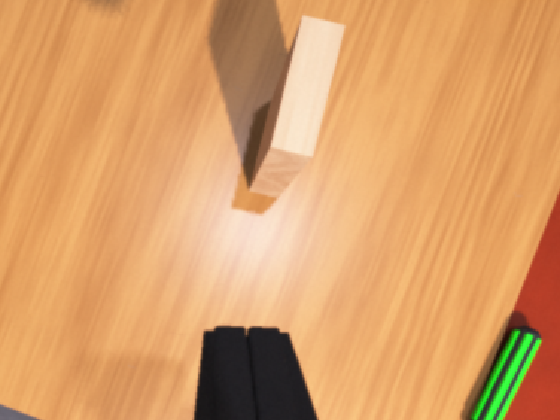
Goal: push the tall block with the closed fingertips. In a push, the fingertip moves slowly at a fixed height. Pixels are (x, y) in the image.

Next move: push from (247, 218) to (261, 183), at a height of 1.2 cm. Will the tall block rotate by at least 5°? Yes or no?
No

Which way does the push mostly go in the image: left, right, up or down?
up
